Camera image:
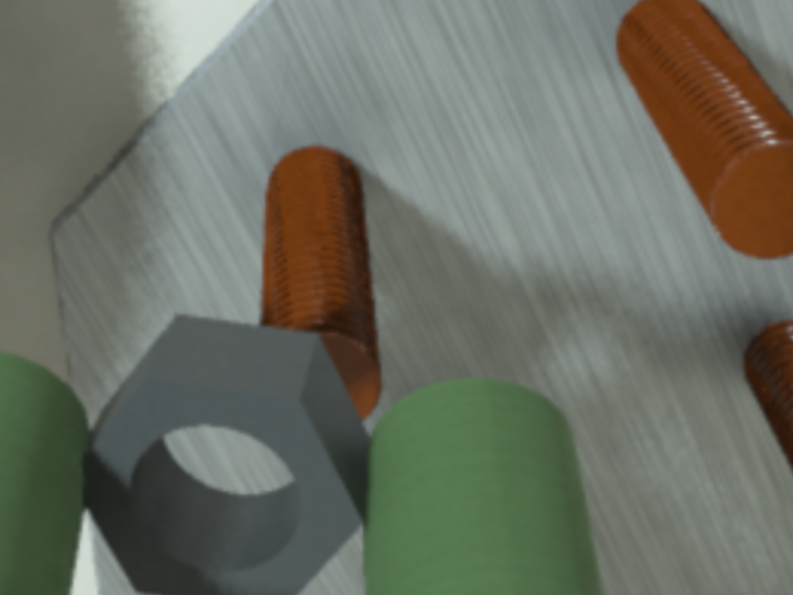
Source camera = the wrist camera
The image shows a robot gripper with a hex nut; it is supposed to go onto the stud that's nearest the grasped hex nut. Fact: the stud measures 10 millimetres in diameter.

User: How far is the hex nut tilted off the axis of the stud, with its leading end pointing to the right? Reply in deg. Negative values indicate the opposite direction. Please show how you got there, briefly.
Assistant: Leading end at [239, 426]
10 mm back along its center line: [209, 515]
If it were straight, that would be at [233, 519]
The difference has a component of 24.4 px to the left
At about 16.57 px/mm, that's 24.4 / 16.57 = 1.5 mm
Its tail end leans asin(1.5 / 10) = 9° that way, so its leading end points to the right
Final answer: +9

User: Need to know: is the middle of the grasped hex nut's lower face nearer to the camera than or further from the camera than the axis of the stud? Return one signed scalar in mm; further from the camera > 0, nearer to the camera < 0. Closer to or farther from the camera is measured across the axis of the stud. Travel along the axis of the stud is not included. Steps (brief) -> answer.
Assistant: Leading end at [239, 426], stud at [319, 388]
Gap along the axis ≈ 16.3 mm
Pushed straight on, it lands at [246, 307]
Its miss has a component of 80.8 px nearer to the camera
Scale that way ≈ 11.14 px/mm
Offset = 80.8 / 11.14 = 7.3 mm
Final answer: -7.3
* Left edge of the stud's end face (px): [258, 388]
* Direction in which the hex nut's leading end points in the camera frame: [0.13, -0.41, 0.90]
